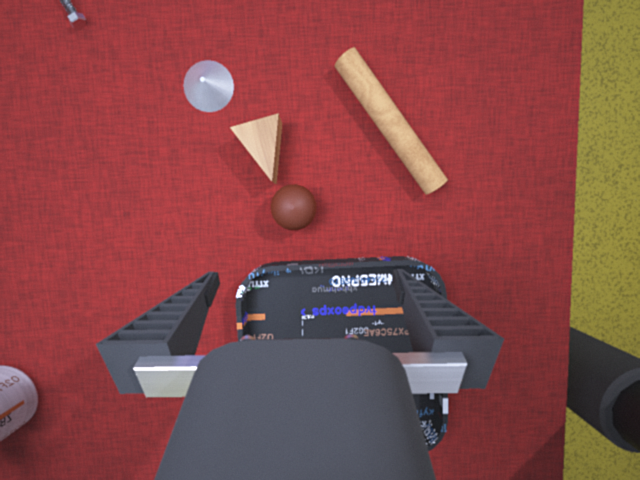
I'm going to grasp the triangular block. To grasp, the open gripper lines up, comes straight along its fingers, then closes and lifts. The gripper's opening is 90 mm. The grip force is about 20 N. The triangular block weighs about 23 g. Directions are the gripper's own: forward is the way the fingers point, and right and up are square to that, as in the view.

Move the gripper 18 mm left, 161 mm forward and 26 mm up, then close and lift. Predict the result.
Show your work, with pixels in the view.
Open fingertips: [239, 147] and [339, 146]
Their height above the table: 21 mm
Way in: clear.
The fingers overlap it by 14 mm from their tips.
Width at the pads: 24 mm
Once gripped, the pads press on it about 20° from head-on.
Weight: about 23 g
Center of mass: [263, 144]
The pads can hold that.
Answer: It's held firmly, and lifts cleanly.
